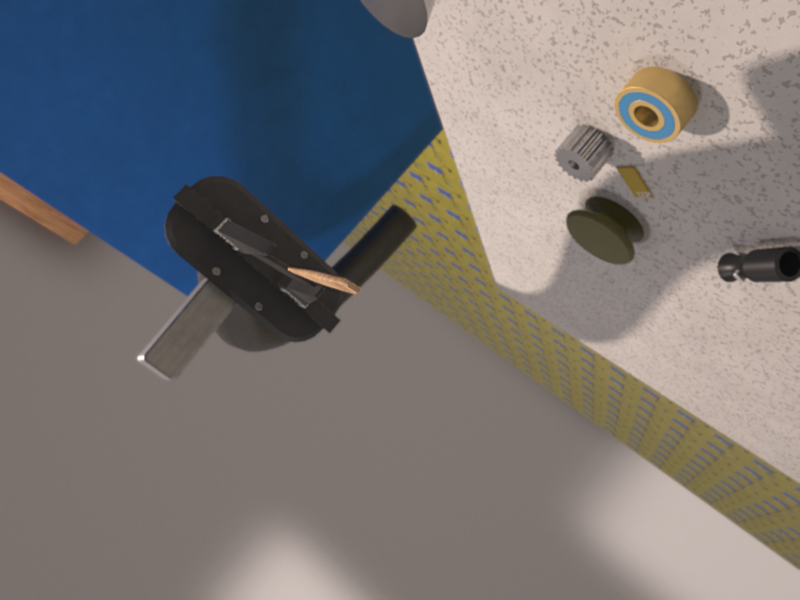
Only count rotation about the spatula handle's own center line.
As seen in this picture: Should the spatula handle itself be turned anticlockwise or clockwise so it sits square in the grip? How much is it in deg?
clockwise, 10.6 degrees

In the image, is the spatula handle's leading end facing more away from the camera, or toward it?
toward

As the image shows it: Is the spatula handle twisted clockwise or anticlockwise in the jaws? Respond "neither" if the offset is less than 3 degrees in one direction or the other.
anticlockwise
